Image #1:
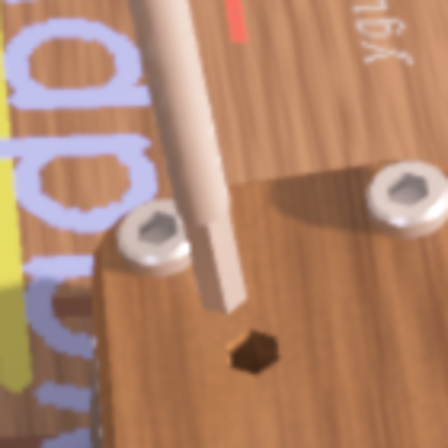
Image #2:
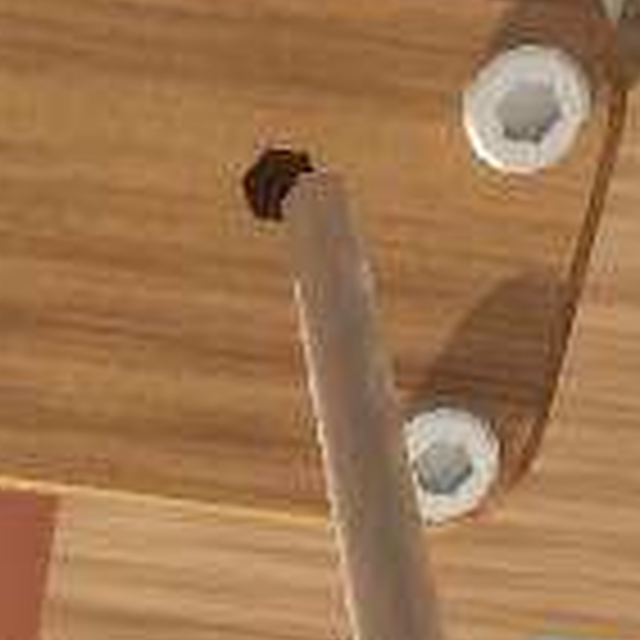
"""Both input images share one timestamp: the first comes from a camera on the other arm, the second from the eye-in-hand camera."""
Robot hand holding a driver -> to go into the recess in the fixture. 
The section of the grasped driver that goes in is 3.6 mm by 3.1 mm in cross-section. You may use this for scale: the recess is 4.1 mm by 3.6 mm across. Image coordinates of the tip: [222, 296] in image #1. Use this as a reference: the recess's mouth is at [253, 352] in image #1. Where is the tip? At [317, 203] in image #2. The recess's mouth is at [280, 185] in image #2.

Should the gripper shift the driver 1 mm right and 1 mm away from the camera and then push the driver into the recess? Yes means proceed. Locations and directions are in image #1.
No. That move goes the wrong way. Roll the driver 7.7° clockwise, as seen from its tail end. Shift the driver 1 mm right and 1 mm toward the camera. Then push it straight in.
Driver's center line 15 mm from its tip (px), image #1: [191, 156]
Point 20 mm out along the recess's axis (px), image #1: [214, 170]
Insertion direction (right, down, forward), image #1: [0.13, 0.61, 0.78]
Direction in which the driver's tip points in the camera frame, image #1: [0.13, 0.61, 0.78]
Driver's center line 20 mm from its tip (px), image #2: [350, 377]
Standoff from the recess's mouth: 5 mm
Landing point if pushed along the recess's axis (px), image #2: [309, 161]
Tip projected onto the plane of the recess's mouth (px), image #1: [232, 341]
